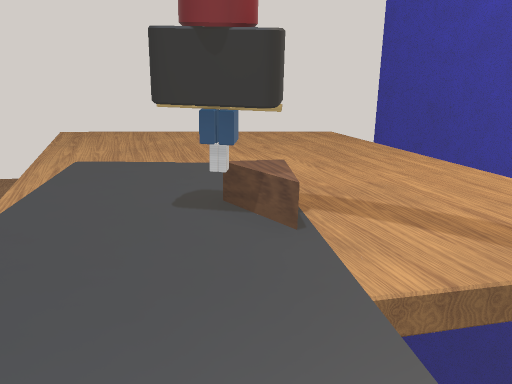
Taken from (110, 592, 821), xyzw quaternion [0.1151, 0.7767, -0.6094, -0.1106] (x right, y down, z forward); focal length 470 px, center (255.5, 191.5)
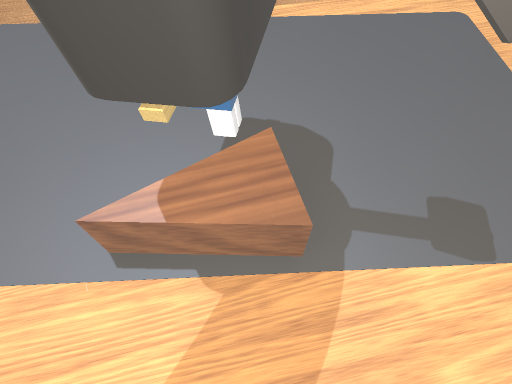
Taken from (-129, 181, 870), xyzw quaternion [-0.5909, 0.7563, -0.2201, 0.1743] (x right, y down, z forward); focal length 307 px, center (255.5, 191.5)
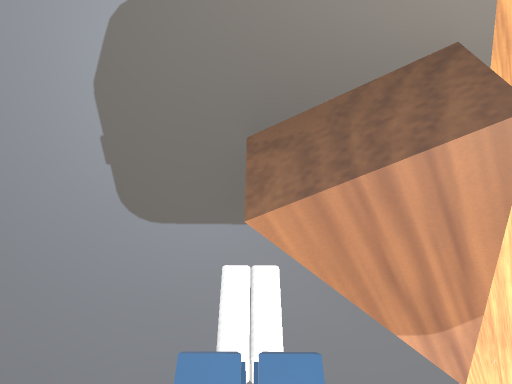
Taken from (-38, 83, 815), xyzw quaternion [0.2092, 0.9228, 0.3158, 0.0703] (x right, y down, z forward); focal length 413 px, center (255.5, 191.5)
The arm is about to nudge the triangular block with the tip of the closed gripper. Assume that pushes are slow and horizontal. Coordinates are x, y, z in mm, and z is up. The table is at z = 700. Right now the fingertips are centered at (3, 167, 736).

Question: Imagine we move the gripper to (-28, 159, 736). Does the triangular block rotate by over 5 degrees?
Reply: Yes.

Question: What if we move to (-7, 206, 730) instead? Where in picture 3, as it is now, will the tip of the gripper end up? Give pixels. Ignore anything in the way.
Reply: (326, 323)
